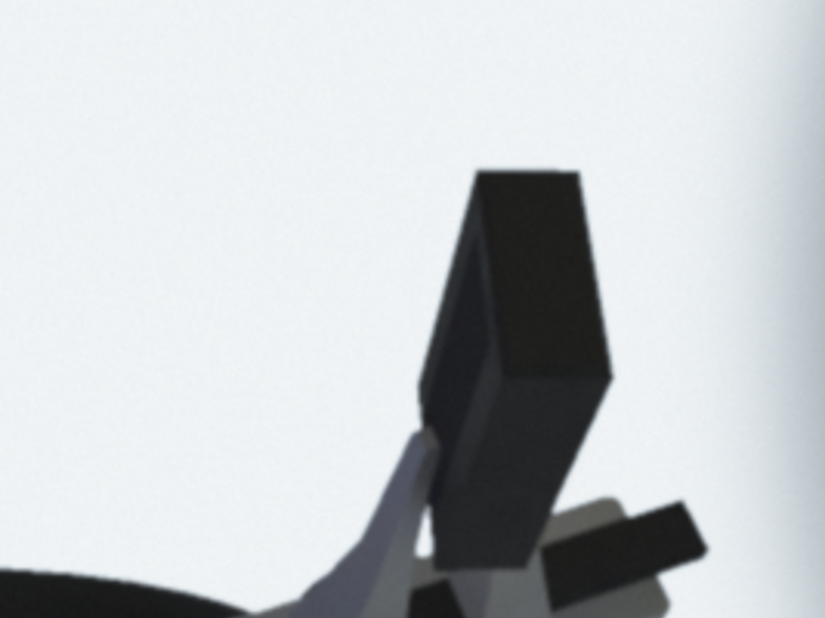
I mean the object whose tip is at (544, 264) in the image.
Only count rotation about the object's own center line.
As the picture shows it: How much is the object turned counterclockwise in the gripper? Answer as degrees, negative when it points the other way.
-18

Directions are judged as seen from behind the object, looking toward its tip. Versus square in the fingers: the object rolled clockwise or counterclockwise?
Counterclockwise

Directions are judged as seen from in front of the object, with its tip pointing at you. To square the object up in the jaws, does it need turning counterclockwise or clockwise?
Counterclockwise
